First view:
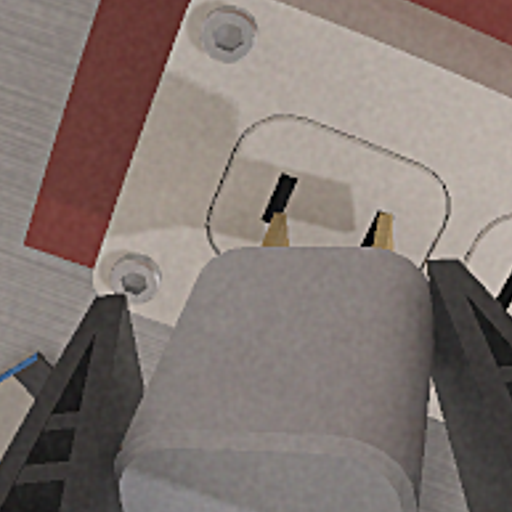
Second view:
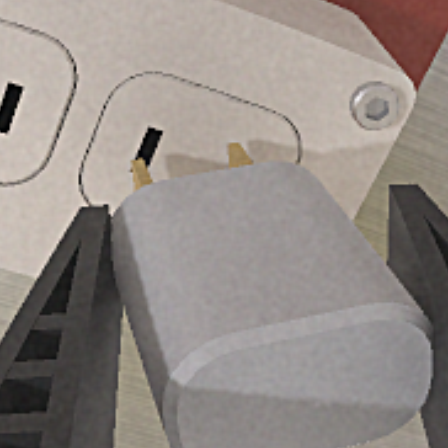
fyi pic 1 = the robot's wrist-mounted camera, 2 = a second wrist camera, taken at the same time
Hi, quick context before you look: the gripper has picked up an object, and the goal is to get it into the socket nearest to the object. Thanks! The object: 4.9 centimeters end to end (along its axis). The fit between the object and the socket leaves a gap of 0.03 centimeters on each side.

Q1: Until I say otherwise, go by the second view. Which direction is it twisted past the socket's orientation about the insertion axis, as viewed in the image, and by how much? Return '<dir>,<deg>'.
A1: counterclockwise,27
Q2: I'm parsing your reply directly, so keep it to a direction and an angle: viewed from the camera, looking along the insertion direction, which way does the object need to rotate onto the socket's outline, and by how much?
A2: clockwise 27°
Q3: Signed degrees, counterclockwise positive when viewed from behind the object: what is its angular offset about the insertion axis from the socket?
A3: +27
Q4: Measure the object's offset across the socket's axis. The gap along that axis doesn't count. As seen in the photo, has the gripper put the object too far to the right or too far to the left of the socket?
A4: It has put it too far to the left.
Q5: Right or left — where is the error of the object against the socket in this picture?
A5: Left
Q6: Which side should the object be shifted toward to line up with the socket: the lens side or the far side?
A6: the far side
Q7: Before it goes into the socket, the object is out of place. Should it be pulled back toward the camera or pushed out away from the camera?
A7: Pushed out
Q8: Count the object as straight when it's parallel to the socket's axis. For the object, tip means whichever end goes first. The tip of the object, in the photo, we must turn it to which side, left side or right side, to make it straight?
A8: right
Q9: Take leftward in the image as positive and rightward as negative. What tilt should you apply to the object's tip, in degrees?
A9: -7°
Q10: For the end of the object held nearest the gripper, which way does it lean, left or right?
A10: right
